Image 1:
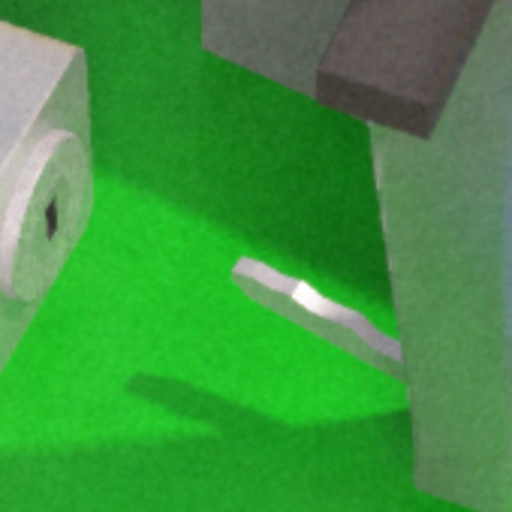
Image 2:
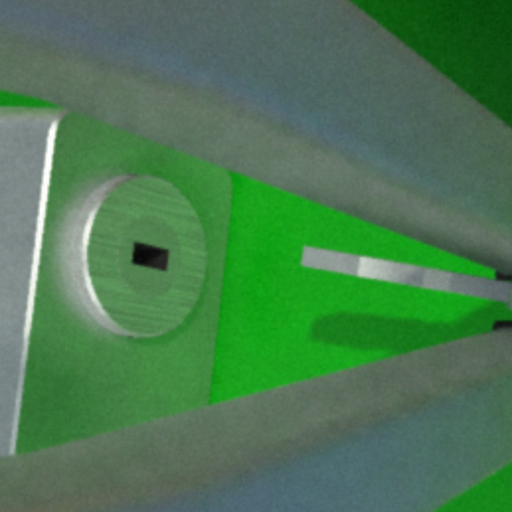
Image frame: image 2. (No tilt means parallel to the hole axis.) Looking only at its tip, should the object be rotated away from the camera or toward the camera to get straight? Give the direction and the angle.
Away from the camera, 7°
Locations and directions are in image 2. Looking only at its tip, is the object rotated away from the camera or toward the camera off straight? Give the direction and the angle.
Toward the camera, 7°
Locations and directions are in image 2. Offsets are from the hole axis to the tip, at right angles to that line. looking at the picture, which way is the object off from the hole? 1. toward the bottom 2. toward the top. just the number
2
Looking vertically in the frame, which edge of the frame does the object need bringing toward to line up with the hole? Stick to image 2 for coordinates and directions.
The bottom edge
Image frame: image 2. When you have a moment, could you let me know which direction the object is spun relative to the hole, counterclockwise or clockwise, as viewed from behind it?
Counterclockwise
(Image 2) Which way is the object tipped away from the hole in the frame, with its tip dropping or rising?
rising
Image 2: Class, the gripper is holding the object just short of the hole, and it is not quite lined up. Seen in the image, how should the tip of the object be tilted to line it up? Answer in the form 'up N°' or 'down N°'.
down 7°
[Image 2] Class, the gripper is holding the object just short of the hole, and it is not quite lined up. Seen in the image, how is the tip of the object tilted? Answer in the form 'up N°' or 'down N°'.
up 7°
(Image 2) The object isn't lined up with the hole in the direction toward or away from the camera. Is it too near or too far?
Too near
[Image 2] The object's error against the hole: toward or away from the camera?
Toward
